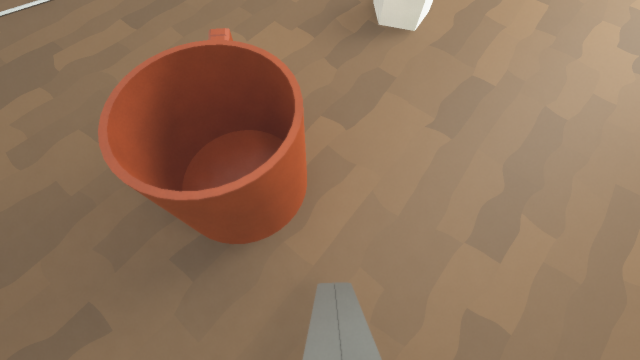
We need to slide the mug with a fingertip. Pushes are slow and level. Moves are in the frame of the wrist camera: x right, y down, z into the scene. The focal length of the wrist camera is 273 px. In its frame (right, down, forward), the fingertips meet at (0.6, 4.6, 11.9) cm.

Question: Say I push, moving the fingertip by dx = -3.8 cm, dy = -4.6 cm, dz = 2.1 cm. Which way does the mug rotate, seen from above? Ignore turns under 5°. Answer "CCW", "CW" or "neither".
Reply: neither
